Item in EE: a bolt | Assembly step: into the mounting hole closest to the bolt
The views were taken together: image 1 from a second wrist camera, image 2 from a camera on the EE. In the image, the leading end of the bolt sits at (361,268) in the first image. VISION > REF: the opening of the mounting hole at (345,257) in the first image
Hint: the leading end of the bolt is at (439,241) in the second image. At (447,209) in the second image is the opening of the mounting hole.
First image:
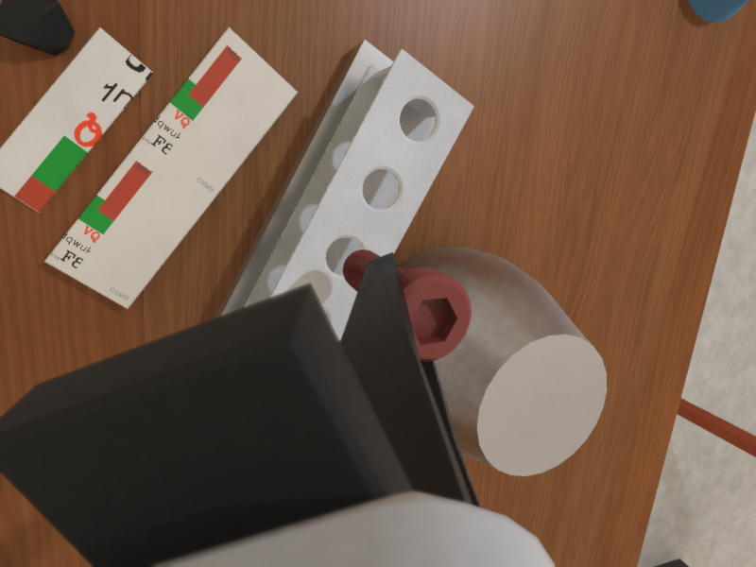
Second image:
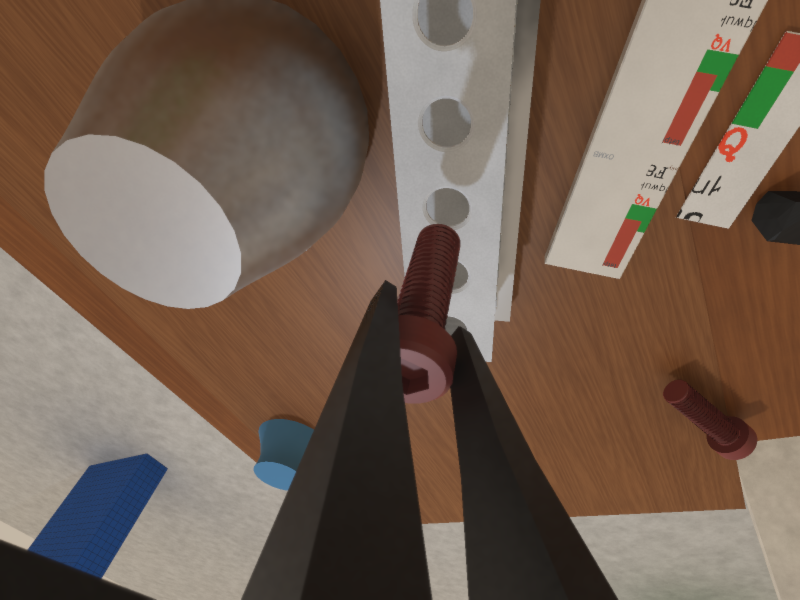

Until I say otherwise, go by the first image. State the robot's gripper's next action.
It's lined up and straight, so slide it straight in.
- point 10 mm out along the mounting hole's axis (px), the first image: (352,262)
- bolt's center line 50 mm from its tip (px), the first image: (413,306)
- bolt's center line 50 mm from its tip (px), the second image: (413,341)
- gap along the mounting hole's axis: 22.4 mm
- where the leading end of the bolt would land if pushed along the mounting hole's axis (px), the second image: (447,209)
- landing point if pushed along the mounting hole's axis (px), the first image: (345,257)
